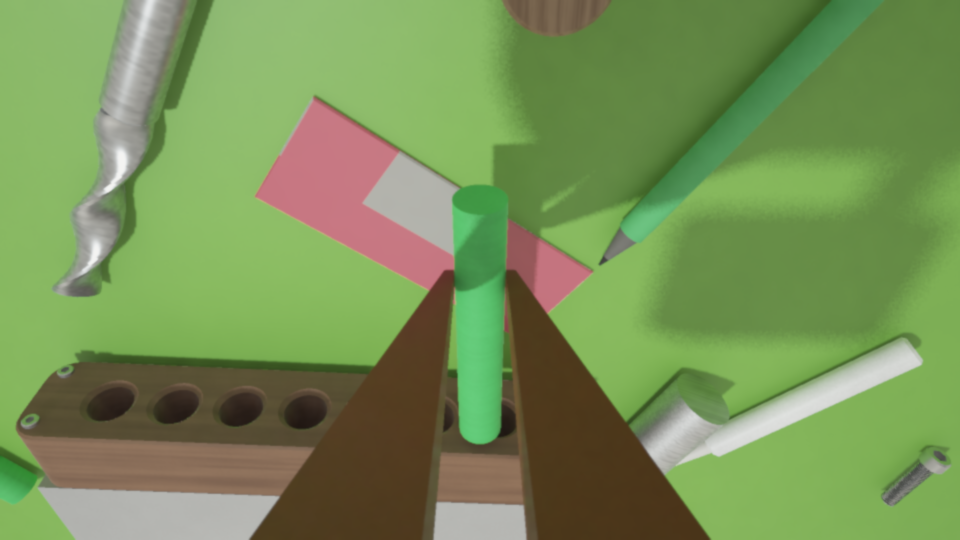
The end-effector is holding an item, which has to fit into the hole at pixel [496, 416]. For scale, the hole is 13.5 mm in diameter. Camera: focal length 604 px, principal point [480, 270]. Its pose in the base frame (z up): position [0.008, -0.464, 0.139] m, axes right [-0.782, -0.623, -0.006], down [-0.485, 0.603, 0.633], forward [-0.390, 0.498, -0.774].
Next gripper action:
Tilt the item's rear end 3° to the right, pivoting on its tip. Move the item 5 mm to the right and 6 mm further from the camera. Then guide it straight in.
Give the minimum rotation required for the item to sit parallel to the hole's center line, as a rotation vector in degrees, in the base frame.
[0, 0, -3]
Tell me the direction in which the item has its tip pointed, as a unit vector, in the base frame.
[-0.62, 0.78, 0.00]
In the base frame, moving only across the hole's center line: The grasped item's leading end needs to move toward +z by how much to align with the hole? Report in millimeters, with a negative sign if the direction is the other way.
-5
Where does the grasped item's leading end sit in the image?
[480, 426]
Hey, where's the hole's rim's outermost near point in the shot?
[495, 434]
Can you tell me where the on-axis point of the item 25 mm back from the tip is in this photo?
[480, 372]
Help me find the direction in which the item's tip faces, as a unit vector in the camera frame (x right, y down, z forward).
[0.00, 0.78, 0.63]
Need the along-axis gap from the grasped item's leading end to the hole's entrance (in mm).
2 mm
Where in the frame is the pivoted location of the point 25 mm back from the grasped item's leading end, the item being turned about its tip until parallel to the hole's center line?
[485, 372]
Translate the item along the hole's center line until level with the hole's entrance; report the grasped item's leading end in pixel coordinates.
[479, 430]
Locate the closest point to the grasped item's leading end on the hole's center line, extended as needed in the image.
[497, 412]
